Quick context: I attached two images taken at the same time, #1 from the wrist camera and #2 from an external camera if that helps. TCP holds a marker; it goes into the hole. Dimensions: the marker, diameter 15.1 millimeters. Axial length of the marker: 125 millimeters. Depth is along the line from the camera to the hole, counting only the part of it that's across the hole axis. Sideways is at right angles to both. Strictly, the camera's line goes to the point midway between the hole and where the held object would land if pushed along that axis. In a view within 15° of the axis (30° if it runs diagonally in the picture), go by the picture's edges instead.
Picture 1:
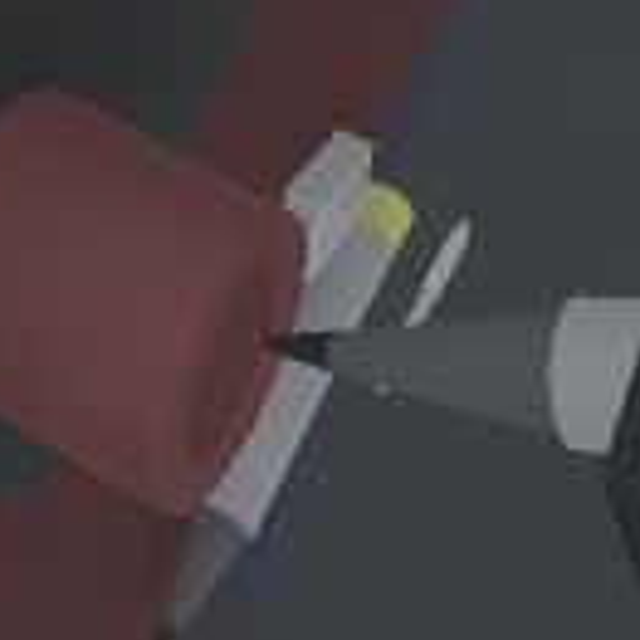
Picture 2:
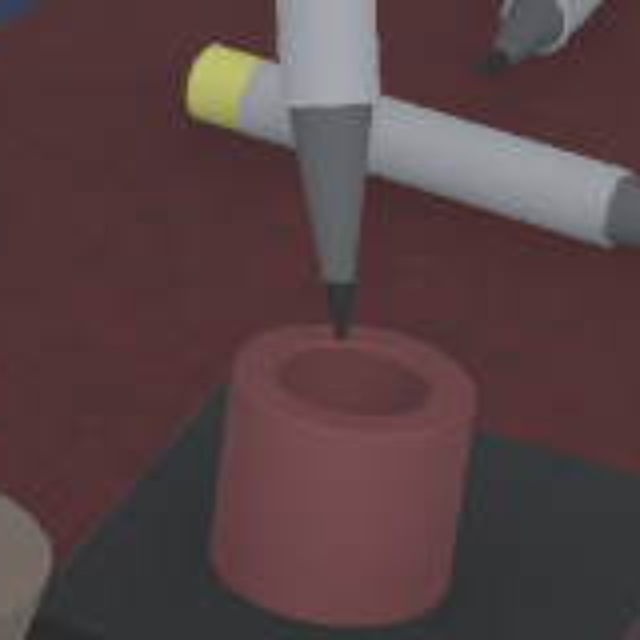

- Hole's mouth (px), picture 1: (238, 367)
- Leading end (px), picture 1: (266, 342)
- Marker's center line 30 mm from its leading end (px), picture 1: (526, 369)
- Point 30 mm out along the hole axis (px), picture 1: (491, 484)
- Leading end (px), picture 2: (341, 340)
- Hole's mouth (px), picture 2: (354, 377)
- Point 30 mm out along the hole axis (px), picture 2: (379, 194)
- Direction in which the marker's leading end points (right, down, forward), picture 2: [0.04, 0.99, -0.11]
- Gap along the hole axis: 3.1 mm
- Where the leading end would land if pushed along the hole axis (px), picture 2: (339, 359)
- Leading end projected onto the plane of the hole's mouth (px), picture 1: (241, 329)
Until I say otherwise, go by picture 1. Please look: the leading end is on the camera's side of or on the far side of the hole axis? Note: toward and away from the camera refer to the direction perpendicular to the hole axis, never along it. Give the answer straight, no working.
Camera's side
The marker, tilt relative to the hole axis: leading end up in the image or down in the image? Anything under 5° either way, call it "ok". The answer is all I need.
Down
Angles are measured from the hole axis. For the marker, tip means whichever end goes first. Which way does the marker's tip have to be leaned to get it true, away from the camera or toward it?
Toward
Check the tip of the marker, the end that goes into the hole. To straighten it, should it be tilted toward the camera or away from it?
Toward the camera
